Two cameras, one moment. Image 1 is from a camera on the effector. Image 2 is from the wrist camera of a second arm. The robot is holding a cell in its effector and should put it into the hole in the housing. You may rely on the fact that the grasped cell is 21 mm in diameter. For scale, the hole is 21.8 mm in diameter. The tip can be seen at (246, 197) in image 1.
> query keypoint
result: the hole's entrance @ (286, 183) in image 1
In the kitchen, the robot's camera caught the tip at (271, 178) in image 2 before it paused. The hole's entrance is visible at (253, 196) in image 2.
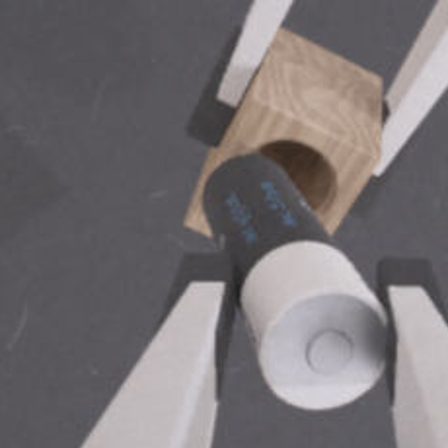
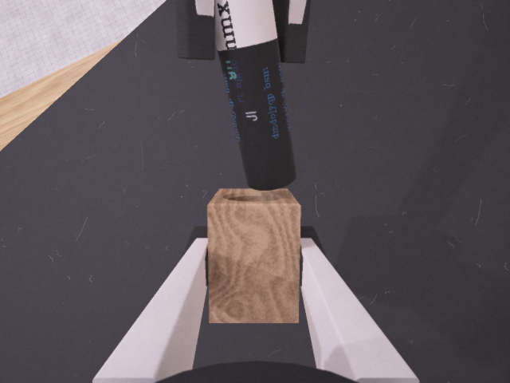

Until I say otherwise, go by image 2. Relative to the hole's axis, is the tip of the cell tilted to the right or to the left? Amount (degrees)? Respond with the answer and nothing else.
10 deg right
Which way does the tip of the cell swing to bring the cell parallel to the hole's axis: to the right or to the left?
left
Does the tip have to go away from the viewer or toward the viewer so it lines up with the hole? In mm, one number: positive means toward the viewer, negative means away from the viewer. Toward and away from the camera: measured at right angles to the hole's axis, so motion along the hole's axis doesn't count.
4.2
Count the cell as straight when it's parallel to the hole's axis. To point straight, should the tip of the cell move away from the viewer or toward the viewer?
toward
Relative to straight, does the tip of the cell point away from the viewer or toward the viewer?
away
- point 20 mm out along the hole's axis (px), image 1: (277, 231)
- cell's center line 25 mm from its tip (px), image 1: (268, 238)
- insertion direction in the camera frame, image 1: [0.10, -0.49, 0.87]
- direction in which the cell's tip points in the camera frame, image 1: [-0.22, -0.28, 0.93]
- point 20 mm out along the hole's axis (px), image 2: (253, 146)
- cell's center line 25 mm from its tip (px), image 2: (261, 120)
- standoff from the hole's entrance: 6.7 mm
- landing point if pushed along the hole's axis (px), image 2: (271, 195)
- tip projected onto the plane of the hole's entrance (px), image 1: (250, 182)
